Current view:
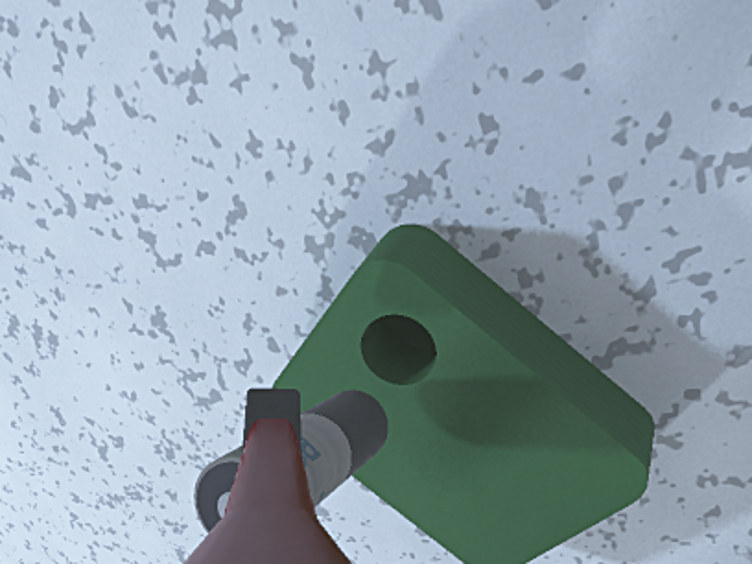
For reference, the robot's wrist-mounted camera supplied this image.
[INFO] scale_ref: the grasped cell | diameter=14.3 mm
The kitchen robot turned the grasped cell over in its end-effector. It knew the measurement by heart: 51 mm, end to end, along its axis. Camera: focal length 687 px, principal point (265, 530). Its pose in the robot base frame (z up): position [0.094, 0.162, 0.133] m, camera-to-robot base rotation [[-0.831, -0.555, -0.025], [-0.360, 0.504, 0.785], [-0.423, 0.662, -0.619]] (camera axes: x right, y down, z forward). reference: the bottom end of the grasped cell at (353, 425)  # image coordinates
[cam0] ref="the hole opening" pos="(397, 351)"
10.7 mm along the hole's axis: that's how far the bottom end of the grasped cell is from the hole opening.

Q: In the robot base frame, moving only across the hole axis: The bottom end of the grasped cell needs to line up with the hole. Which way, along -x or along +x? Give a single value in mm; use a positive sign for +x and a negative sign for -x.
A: 1.1
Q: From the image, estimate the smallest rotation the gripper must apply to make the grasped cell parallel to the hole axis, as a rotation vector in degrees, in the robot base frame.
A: [-19, -11, 0]
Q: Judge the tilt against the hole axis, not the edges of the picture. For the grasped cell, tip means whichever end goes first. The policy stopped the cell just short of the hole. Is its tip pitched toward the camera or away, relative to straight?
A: Its tip is pitched away from the camera.
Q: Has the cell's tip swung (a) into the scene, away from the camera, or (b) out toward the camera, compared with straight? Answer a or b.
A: a
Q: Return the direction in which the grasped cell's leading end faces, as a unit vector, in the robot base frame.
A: [-0.18, 0.32, -0.93]
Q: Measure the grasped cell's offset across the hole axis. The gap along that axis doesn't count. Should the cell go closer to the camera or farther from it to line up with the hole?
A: Closer
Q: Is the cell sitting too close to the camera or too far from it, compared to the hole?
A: Too far
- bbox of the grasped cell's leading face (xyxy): [320, 389, 388, 460]
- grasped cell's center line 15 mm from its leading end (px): (327, 444)
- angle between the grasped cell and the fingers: 30 degrees
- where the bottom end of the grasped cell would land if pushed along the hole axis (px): (371, 396)
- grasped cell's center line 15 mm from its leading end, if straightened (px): (326, 471)
